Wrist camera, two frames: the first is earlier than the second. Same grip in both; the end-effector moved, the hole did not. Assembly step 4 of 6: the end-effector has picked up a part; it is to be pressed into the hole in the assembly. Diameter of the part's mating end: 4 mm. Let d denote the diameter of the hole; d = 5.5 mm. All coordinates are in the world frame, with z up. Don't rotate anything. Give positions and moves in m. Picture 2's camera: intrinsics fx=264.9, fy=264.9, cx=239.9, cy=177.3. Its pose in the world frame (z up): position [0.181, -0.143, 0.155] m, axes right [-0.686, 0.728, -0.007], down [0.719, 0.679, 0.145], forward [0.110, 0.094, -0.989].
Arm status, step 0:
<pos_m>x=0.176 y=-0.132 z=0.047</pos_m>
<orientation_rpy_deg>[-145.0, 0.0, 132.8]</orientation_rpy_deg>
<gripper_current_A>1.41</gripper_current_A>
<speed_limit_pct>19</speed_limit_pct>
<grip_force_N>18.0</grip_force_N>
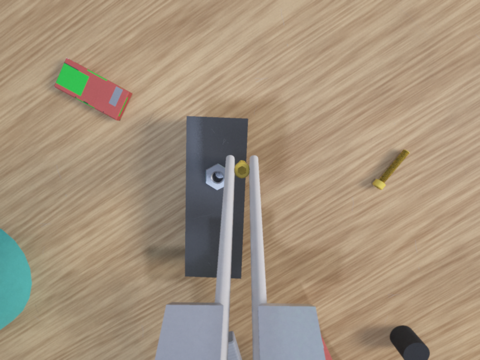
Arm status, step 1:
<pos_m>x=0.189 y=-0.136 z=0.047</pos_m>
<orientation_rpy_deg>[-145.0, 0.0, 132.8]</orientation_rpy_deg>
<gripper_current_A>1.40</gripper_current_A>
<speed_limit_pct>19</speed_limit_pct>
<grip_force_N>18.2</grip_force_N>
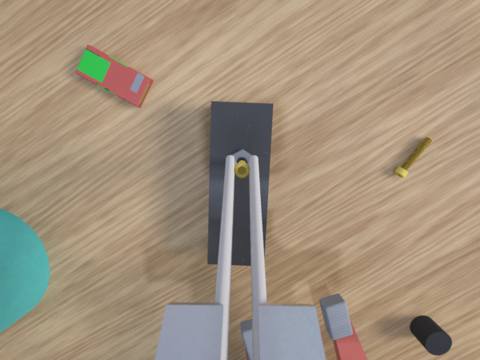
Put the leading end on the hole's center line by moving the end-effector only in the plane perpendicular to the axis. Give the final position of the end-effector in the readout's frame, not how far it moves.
x=0.189 y=-0.136 z=0.047
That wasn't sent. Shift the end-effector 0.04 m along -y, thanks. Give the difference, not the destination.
x=0.000 y=-0.040 z=0.000
